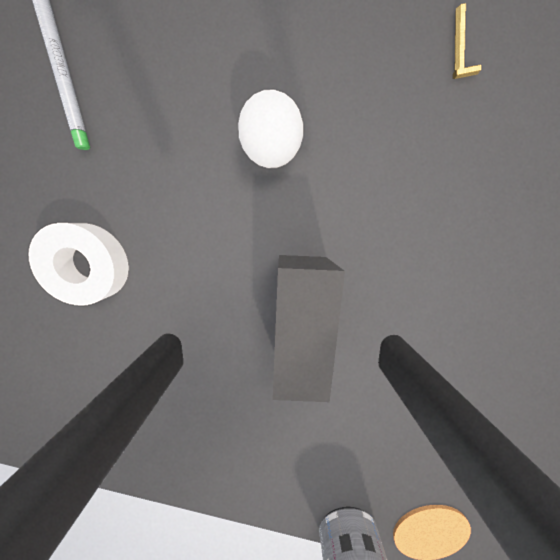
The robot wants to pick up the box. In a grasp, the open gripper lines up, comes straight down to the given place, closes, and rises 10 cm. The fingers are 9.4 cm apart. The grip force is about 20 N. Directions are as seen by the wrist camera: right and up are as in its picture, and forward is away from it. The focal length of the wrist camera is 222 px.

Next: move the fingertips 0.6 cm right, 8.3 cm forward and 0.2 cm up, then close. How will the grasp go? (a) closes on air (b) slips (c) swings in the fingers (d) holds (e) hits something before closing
d

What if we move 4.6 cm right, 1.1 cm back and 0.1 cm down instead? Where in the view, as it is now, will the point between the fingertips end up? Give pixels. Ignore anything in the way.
[387, 363]

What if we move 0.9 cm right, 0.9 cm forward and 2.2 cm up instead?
[298, 304]
